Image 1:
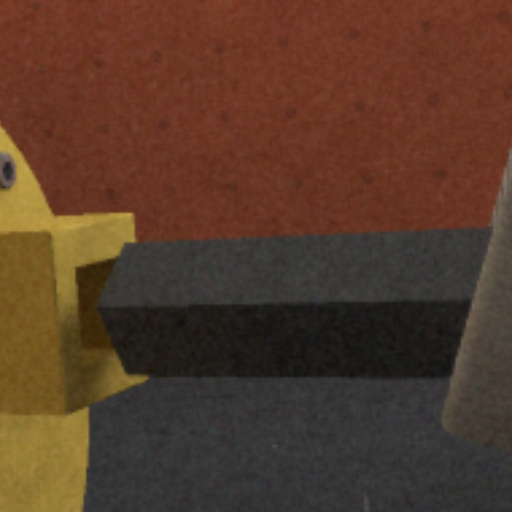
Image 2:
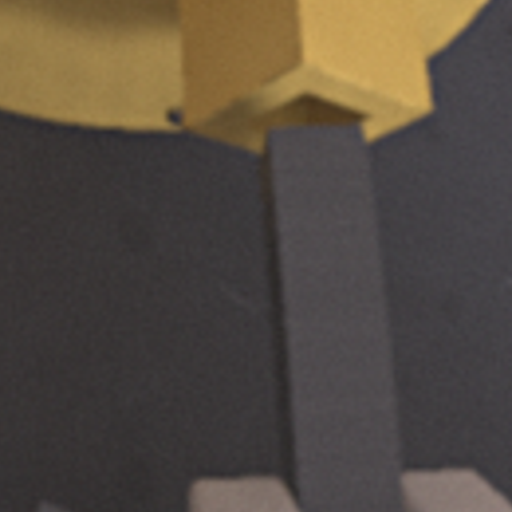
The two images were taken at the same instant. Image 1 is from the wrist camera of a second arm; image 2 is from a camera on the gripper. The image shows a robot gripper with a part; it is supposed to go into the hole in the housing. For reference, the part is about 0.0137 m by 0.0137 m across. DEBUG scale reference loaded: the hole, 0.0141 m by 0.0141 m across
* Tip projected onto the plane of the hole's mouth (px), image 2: [307, 121]
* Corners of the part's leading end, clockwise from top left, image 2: [268, 127], [364, 124], [345, 160], [257, 163]
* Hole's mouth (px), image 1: [102, 309]

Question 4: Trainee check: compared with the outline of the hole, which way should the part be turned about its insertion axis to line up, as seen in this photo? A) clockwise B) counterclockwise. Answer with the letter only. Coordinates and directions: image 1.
A
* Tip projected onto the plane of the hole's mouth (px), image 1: [102, 309]
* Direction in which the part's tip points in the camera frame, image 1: [-0.84, 0.08, 0.53]
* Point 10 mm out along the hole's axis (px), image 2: [312, 184]

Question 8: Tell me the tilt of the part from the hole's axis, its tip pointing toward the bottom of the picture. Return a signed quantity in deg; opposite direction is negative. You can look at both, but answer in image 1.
0

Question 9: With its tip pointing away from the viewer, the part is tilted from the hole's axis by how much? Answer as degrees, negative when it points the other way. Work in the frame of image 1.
-2

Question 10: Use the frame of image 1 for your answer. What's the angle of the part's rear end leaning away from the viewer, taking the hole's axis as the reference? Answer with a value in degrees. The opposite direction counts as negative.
2
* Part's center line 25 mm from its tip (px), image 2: [325, 311]
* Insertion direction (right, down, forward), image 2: [0.00, -0.92, 0.40]
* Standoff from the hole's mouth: 3.8 mm
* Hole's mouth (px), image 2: [307, 121]
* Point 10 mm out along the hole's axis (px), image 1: [164, 308]
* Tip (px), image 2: [309, 144]

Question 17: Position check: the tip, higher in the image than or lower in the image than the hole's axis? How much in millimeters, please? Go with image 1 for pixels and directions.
0.0 mm
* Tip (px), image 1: [125, 309]

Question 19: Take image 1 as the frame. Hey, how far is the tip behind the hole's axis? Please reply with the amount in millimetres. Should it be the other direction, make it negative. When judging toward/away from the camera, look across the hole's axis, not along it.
-0.1

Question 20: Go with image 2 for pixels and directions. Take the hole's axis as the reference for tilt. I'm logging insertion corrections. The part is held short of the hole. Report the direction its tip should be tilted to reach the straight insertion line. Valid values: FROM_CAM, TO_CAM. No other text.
FROM_CAM
